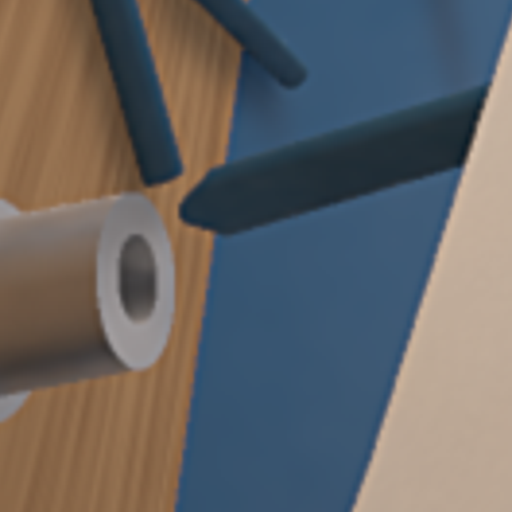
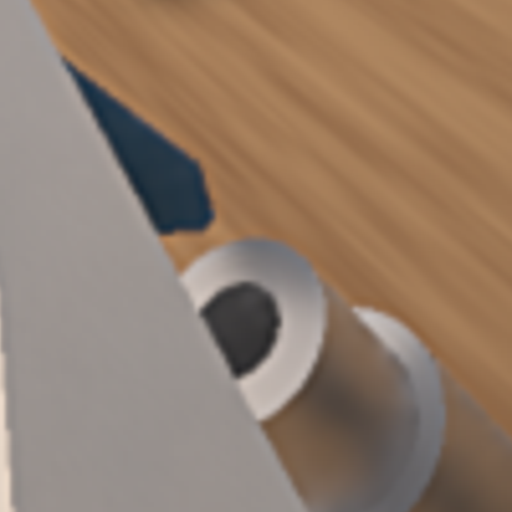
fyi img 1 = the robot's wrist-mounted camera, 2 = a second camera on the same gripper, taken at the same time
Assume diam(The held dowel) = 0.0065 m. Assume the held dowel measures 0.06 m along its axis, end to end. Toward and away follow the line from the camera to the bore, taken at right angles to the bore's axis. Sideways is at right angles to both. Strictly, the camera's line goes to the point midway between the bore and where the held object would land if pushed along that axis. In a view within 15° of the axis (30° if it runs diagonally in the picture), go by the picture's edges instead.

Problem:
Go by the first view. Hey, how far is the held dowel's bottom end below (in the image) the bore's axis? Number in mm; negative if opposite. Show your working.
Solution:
Tip at (183, 212), bore at (138, 278)
Gap along the axis ≈ 1.2 mm
Pushed straight in, it lands at (171, 215)
Its miss has a component of 56.4 px toward the top of the picture
Scale that way ≈ 11.51 px/mm
Offset = 56.4 / 11.51 = 4.9 mm
Answer: -4.9
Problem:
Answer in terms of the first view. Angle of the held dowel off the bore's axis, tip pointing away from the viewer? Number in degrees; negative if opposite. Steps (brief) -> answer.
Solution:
Tip at (183, 212)
20 mm back along its center line: (380, 153)
If it were straight, that would be at (389, 171)
The difference has a component of 4.9 px toward the viewer
At about 2.82 px/mm, that's 4.9 / 2.82 = 1.7 mm
Its rear end leans asin(1.7 / 20) = 5° that way, so its tip points away from the viewer
Answer: 5
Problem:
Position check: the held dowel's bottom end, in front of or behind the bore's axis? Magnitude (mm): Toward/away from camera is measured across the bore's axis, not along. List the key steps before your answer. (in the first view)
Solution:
The first view: tip at (183, 212), bore at (138, 278)
The second view: tip at (203, 218), bore at (234, 330)
Let g be the gap along the axis, d the offset away from the first view's camera, and s the offset downward in the first view
s ≈ -4.9 mm
In the first view it looks 4.4 mm out along the axis: 0.9 g + 0.43 d + 0.01 s = 4.4
In the second view it looks -4.4 mm across the axis (down is positive): -0.87 d - 0.5 s = -4.4
Solving: g = 1.2 mm, d = 7.9 mm
Answer: Behind, 7.9 mm
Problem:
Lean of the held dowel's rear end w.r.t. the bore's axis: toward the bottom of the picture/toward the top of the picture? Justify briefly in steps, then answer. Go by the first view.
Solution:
Tip at (183, 212)
20 mm back along its center line: (380, 153)
If it were straight, that would be at (389, 171)
The difference has a component of 19.6 px toward the top of the picture
At about 11.07 px/mm, that's 19.6 / 11.07 = 1.8 mm
Its rear end leans asin(1.8 / 20) = 5° that way, so its tip points toward the bottom of the picture
Answer: Up
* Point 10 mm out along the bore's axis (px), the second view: (158, 254)
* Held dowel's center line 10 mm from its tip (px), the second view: (118, 154)
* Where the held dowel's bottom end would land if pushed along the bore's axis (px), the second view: (211, 227)
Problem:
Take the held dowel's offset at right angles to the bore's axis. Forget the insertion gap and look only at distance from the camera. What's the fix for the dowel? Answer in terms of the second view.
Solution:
Move it toward the camera.
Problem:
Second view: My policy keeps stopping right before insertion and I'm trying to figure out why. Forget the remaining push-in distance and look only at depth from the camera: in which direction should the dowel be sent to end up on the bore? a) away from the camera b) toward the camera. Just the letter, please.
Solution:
b
